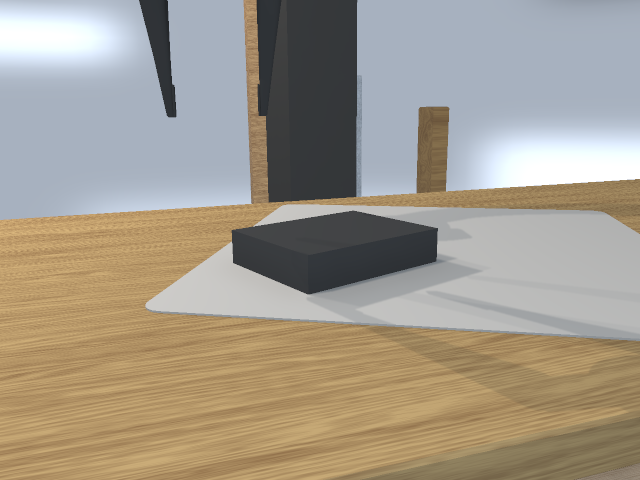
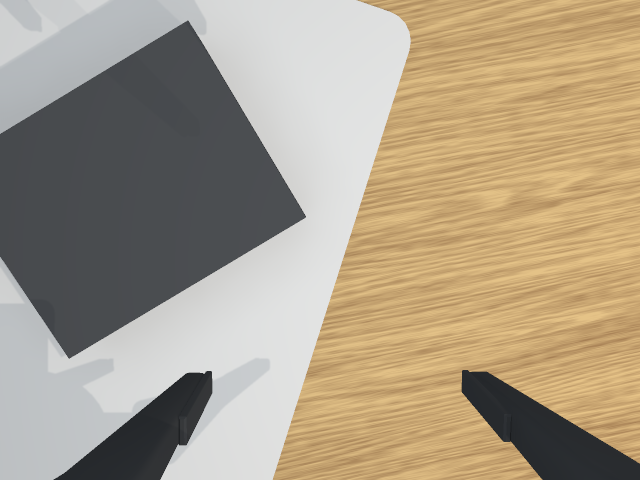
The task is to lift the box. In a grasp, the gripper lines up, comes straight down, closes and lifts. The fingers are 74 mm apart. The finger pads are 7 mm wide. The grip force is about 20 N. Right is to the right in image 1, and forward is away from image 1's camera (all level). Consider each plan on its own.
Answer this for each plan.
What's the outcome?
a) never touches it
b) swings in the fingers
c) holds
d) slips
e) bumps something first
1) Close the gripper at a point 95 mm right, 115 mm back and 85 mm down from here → a
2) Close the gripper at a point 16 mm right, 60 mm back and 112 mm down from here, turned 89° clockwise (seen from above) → d
